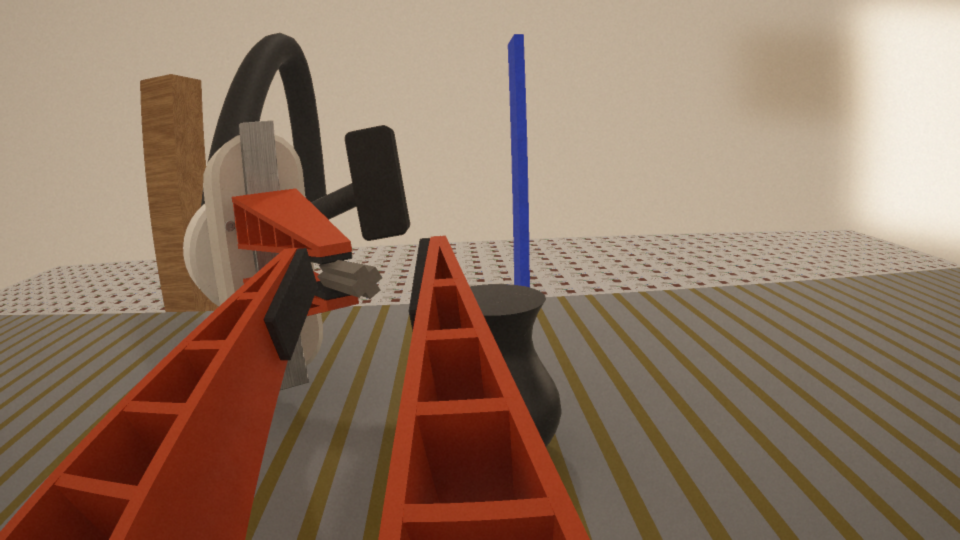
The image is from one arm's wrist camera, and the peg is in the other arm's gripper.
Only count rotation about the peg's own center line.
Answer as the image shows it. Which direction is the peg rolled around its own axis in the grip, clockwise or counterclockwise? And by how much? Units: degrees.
counterclockwise, 27 degrees
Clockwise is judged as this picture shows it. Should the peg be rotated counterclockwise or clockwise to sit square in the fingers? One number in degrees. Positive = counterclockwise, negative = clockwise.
-27
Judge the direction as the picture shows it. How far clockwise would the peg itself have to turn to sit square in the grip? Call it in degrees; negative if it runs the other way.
27
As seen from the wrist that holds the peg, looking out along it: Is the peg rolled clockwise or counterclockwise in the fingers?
clockwise
